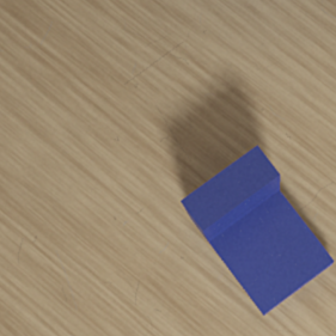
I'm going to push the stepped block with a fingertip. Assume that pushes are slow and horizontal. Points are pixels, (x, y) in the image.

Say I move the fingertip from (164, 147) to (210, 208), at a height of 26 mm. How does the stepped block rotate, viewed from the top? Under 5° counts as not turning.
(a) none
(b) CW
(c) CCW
c
